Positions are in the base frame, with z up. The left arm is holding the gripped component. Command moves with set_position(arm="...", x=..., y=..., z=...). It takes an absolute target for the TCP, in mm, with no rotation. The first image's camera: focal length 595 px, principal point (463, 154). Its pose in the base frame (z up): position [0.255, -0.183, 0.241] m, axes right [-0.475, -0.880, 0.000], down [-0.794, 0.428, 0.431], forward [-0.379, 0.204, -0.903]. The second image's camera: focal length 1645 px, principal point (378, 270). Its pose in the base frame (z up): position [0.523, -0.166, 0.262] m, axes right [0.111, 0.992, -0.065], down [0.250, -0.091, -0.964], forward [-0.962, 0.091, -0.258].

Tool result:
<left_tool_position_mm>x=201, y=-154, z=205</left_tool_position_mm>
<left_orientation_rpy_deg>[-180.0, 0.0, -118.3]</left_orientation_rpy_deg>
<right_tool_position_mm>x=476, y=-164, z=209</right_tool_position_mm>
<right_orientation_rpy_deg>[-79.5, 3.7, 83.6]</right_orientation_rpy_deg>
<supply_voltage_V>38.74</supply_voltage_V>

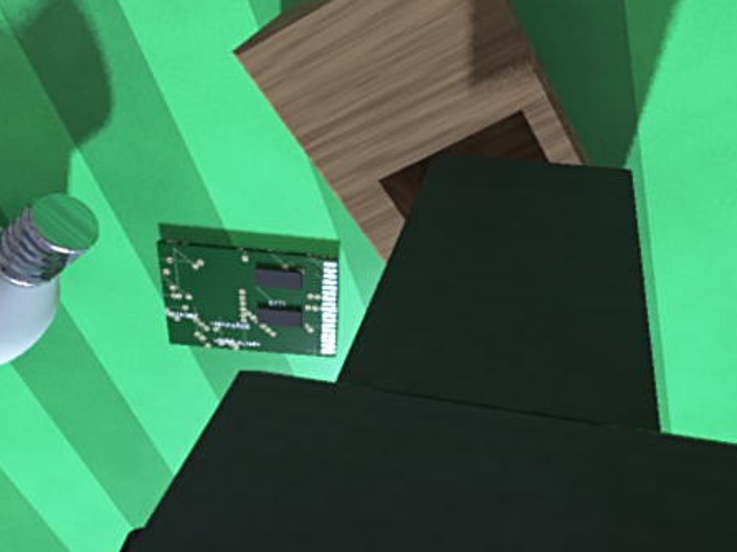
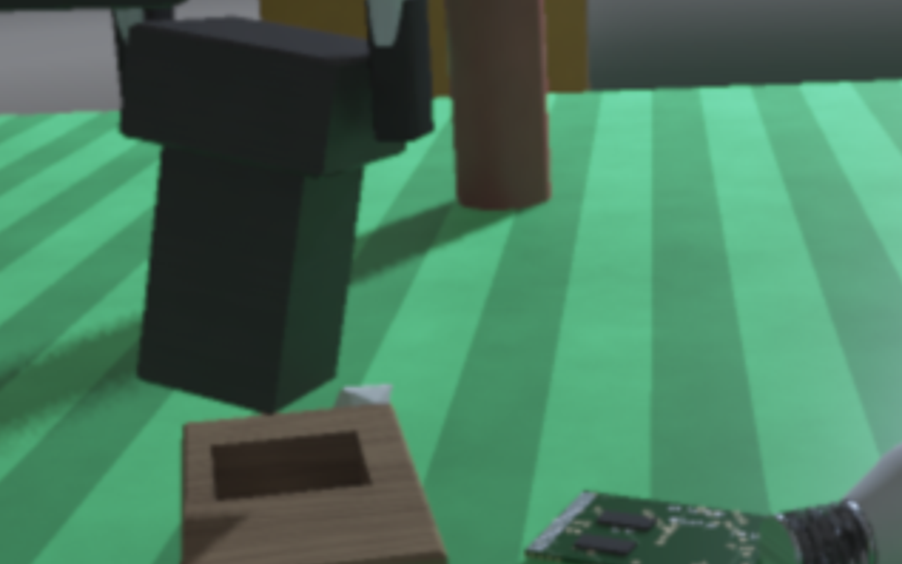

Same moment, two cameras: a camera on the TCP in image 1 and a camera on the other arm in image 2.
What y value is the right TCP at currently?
-164

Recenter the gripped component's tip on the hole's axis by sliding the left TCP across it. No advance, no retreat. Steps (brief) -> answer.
Now at x=201, y=-154, z=205
Move by x=-3, y=9, z=0
x: 201 - 3 = 198
y: -154 + 9 = -145
z: 205 + 0 = 205
Answer: set_position(arm="left", x=198, y=-145, z=205)

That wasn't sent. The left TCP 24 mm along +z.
set_position(arm="left", x=201, y=-154, z=229)
